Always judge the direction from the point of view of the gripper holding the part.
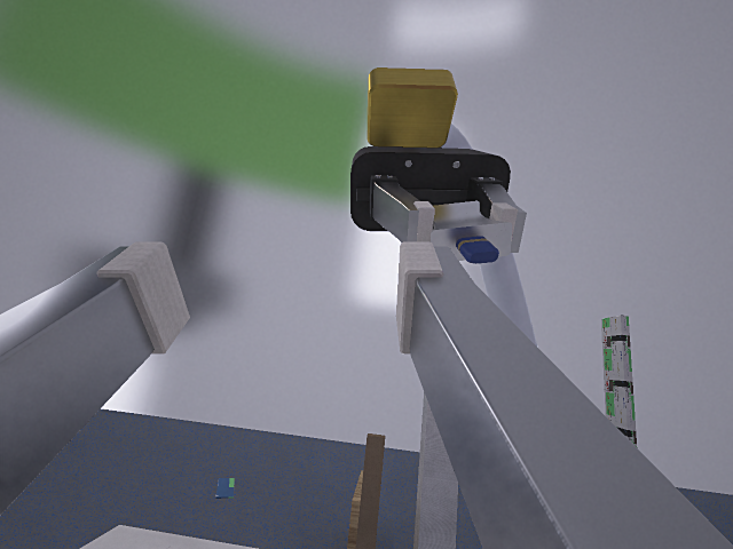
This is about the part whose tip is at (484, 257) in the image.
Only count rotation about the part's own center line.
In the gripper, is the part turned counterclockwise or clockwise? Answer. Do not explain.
Clockwise

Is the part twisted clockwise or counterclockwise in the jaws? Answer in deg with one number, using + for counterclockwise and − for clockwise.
-7.4
